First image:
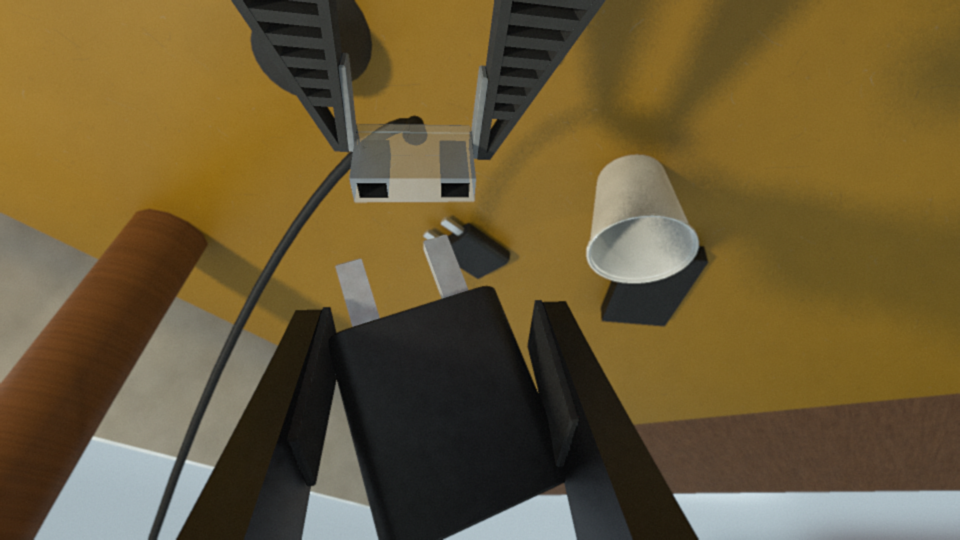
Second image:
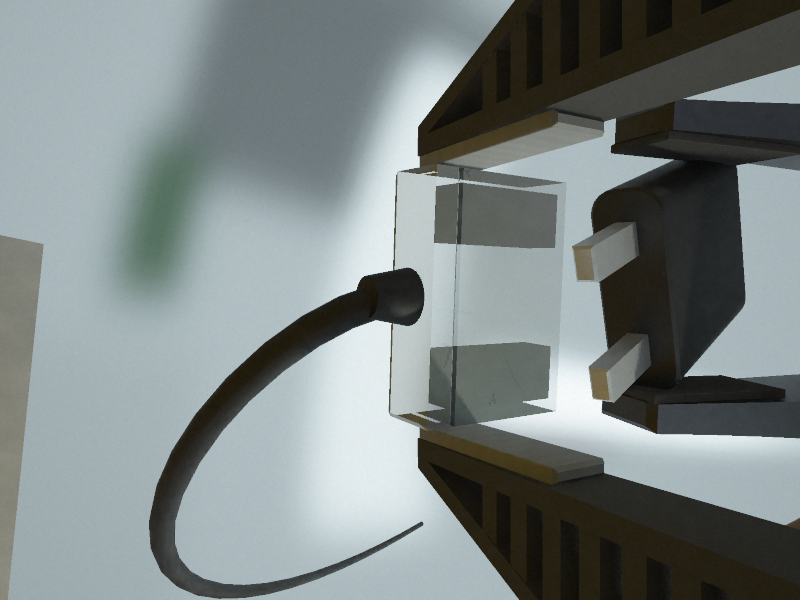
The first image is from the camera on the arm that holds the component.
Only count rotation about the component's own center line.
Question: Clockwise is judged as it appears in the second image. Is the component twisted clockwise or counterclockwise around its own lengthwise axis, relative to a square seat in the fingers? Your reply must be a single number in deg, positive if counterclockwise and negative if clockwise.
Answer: 2
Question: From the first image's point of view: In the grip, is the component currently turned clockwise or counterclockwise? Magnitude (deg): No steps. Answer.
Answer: Clockwise, 2 degrees
